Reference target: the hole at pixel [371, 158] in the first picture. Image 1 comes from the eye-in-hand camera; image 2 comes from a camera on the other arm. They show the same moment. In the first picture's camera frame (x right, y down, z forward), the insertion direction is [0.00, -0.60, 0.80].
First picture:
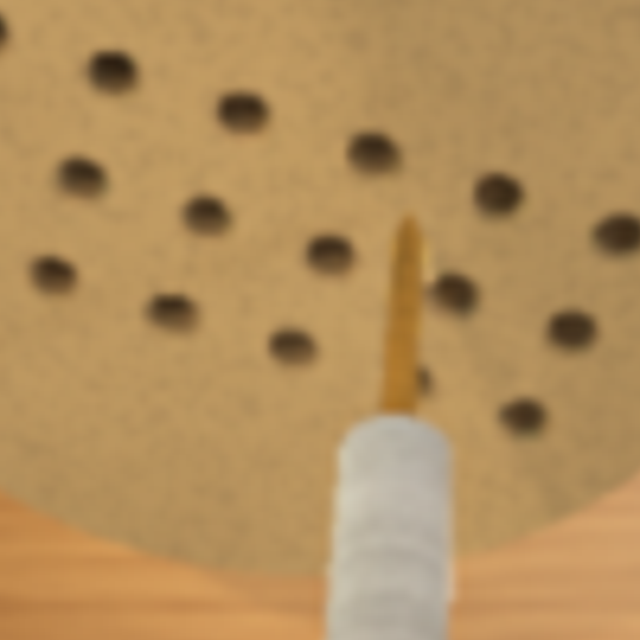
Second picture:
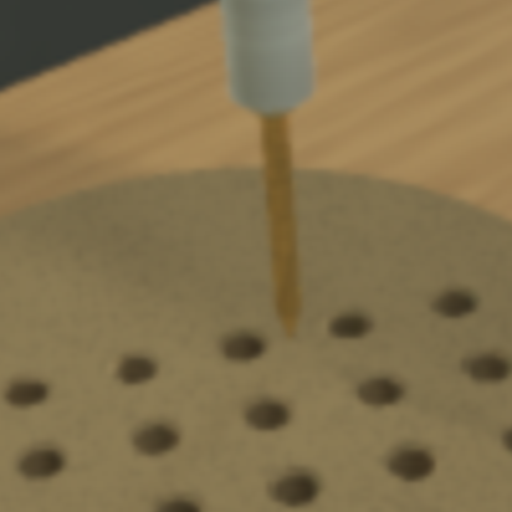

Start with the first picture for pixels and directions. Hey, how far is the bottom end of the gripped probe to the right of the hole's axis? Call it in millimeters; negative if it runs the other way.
5

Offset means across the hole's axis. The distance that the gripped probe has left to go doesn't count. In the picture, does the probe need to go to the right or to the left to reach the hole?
It needs to go to the left.

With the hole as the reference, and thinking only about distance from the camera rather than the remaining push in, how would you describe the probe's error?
Further from the camera than the target

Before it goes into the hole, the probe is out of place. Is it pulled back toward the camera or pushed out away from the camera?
Pushed out

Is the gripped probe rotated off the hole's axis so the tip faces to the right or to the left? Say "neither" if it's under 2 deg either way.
neither
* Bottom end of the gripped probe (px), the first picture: (410, 212)
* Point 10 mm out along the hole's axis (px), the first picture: (364, 215)
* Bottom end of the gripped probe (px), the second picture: (290, 338)
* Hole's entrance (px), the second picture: (242, 344)
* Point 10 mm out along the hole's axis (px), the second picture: (235, 281)
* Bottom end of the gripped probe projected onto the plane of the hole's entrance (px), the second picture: (292, 351)
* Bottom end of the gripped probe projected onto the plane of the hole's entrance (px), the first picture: (411, 200)
